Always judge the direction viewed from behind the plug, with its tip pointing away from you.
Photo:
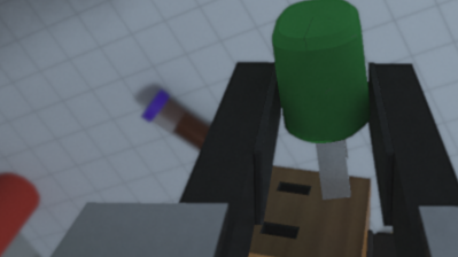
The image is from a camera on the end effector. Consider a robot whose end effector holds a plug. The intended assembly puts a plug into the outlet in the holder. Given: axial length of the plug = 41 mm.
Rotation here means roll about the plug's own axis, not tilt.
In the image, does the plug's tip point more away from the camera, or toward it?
away
